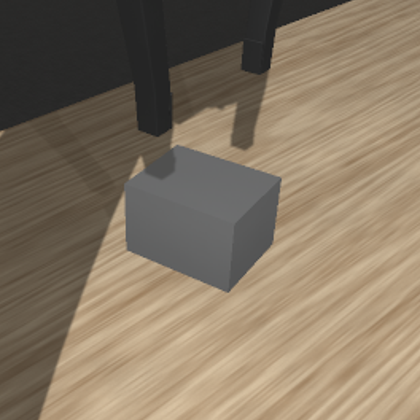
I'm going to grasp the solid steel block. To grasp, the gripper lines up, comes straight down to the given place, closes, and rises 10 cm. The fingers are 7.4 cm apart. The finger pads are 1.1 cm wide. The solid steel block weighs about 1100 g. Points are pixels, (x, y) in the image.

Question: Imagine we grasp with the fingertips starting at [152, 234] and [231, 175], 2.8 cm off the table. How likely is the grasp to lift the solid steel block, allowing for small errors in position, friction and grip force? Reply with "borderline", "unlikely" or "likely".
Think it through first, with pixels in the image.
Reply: Way in: clear.
The fingers overlap it by 1.6 cm from their tips.
Width at the pads: 5.2 cm
Once gripped, the pads press on it head-on.
Weight: about 1100 g
Center of mass: [201, 215], 0.5 cm horizontally from the middle of where it's gripped
The pads can hold that.
Answer: likely
